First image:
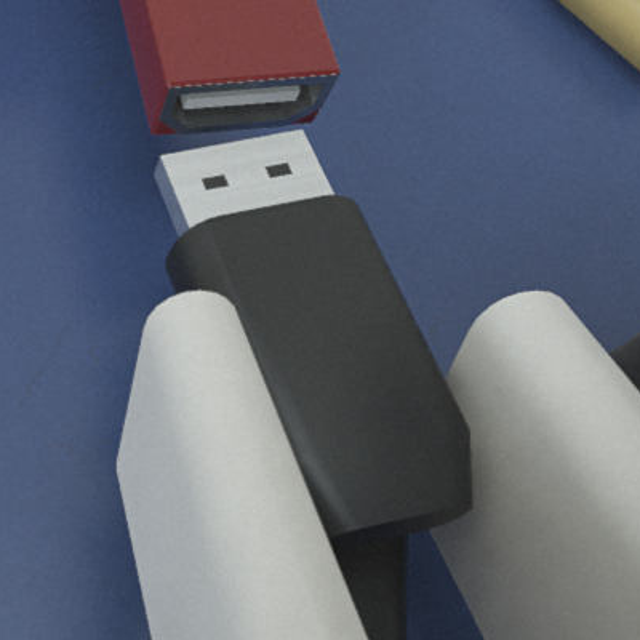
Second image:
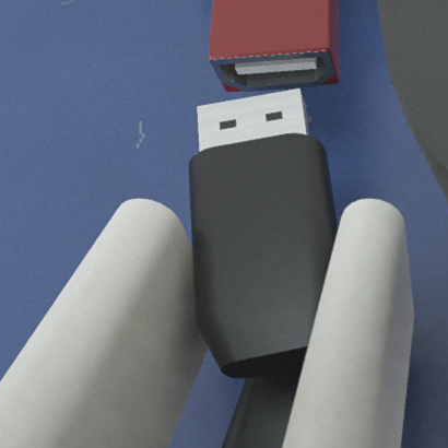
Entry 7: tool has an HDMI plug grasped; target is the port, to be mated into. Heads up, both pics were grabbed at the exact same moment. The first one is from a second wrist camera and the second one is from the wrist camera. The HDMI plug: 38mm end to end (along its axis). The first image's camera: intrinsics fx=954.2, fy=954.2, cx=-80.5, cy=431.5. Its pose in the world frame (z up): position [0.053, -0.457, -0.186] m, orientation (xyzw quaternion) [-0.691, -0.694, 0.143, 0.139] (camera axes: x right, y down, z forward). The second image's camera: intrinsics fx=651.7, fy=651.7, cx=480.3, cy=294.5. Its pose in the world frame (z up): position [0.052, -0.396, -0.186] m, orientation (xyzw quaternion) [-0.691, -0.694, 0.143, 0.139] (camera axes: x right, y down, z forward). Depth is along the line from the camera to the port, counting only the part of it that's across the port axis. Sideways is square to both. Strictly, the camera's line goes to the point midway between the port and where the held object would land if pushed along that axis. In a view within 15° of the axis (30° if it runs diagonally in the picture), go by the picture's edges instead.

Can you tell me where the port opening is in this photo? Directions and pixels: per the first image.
(243, 106)

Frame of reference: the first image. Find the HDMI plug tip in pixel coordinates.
(224, 156)

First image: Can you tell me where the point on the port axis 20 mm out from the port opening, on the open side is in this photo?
(294, 281)

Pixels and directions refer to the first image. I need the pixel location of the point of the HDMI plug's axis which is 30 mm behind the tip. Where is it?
(347, 436)

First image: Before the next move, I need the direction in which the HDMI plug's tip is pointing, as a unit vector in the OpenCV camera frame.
[-0.22, -0.89, 0.40]

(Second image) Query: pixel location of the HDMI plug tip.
(254, 106)

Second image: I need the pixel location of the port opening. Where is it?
(275, 72)

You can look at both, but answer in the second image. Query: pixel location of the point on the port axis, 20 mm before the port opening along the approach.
(271, 192)

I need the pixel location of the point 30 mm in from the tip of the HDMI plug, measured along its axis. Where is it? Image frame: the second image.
(273, 298)

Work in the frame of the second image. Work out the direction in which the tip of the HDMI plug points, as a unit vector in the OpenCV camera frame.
[-0.22, -0.89, 0.40]

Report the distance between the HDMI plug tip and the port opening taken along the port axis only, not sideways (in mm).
5.4 mm

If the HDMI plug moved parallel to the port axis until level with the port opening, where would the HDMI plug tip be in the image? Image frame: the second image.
(255, 76)

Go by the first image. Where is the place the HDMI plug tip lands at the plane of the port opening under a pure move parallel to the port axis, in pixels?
(211, 111)

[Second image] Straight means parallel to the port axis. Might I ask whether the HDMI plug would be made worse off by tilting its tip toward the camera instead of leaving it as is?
No

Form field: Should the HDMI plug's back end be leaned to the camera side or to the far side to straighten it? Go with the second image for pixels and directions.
The back end should be leaned 3° to the far side.
